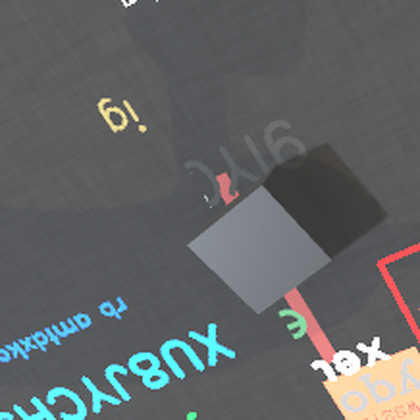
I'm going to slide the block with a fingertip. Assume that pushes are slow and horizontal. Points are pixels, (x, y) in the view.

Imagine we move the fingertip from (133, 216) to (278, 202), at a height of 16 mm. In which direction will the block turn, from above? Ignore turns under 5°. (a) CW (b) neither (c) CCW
a

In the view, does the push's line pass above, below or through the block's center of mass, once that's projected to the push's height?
Above it

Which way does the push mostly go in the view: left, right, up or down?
right
